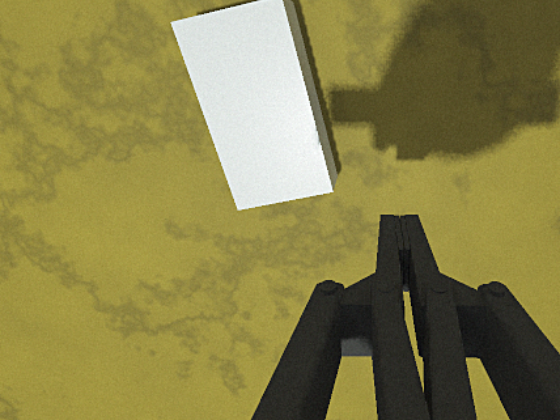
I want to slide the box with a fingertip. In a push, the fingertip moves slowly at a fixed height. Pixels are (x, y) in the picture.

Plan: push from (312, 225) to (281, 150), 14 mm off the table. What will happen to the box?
It slides along with almost no turn.
